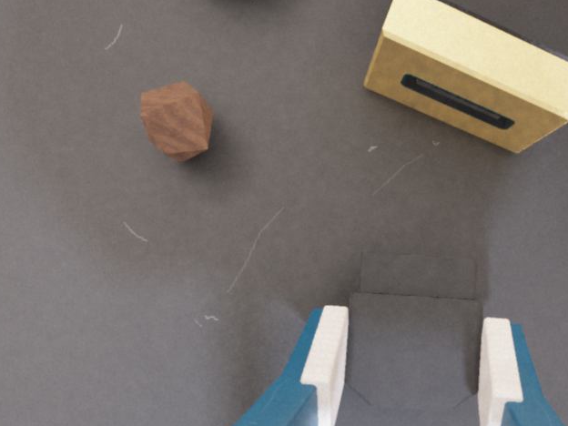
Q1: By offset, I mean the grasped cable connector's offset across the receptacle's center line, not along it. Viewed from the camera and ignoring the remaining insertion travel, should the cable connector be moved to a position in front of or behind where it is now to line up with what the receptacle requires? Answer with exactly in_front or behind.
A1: in_front
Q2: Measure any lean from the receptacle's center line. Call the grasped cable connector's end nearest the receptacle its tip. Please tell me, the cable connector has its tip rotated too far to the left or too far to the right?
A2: Too far to the left.
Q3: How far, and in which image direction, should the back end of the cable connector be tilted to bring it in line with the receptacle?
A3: 17° to the left
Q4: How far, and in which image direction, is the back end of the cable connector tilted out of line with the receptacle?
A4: 17° to the right
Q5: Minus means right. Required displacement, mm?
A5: 5 mm
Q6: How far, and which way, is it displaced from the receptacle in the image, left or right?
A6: 5 mm right
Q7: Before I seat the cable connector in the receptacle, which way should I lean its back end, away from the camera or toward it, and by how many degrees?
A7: Toward the camera, by 2 degrees.
